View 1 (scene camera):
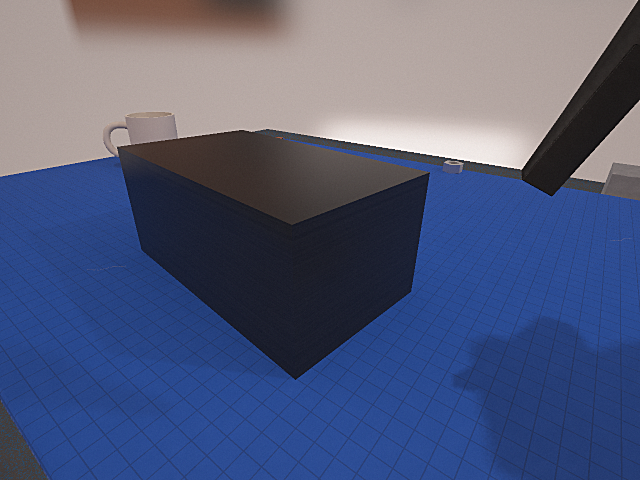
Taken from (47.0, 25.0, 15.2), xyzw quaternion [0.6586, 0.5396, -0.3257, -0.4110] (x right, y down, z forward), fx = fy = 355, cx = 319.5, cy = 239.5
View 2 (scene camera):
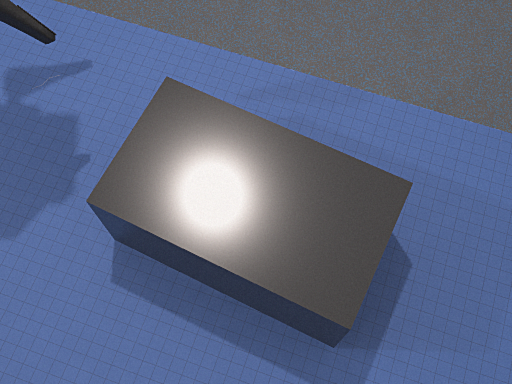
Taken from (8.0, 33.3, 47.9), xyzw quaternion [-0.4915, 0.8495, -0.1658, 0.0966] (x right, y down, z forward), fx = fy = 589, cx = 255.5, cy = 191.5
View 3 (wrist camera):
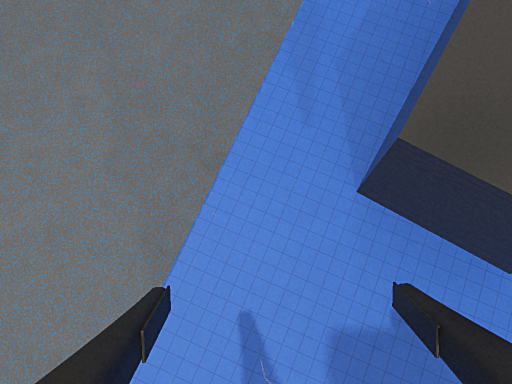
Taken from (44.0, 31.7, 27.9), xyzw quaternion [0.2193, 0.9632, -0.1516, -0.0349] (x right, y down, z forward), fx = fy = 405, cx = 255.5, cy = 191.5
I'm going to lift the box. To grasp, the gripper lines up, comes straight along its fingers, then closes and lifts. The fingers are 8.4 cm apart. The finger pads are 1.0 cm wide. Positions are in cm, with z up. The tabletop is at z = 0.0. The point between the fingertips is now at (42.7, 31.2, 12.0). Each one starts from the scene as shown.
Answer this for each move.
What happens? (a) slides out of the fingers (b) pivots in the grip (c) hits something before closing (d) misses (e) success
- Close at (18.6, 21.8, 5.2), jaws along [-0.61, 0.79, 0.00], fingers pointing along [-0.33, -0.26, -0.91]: c
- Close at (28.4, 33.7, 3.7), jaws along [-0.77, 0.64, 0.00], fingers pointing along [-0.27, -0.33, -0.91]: a
